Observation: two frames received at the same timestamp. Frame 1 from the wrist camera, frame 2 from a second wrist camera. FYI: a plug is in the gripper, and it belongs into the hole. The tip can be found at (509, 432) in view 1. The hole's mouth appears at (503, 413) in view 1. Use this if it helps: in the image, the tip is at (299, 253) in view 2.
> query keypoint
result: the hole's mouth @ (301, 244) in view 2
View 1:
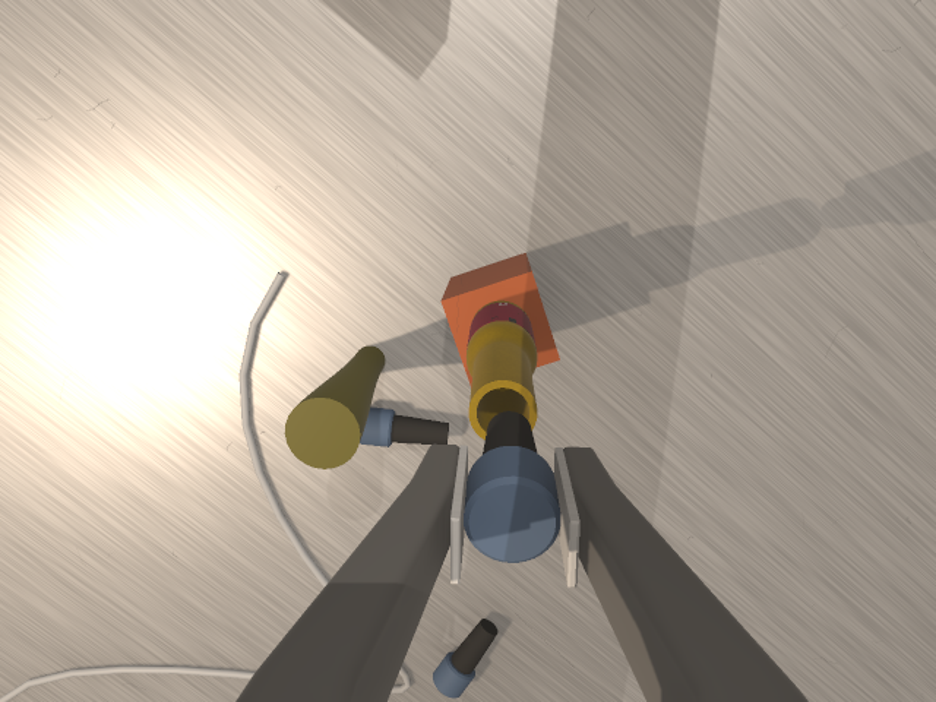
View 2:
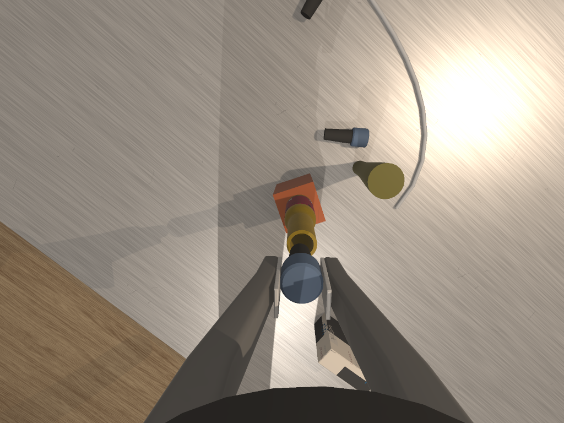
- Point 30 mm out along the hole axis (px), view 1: (504, 462)
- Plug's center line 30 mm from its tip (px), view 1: (511, 496)
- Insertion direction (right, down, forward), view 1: [0.04, -0.24, 0.97]
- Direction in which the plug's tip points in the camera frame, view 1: [0.04, -0.29, 0.96]
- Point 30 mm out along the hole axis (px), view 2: (303, 266)
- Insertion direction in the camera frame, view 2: [0.04, -0.23, 0.97]
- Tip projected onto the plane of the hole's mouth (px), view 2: (299, 244)
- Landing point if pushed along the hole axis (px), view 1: (508, 413)

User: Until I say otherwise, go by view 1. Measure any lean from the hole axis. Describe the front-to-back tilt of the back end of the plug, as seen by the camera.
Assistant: Leaning away from the camera

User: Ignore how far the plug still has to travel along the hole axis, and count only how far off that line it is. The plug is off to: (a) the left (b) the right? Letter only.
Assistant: b

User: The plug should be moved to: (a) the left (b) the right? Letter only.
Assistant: a

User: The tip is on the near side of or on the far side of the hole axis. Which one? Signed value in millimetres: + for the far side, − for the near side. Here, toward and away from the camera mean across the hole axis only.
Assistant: 0.1

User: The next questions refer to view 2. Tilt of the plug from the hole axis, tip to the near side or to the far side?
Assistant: Far side
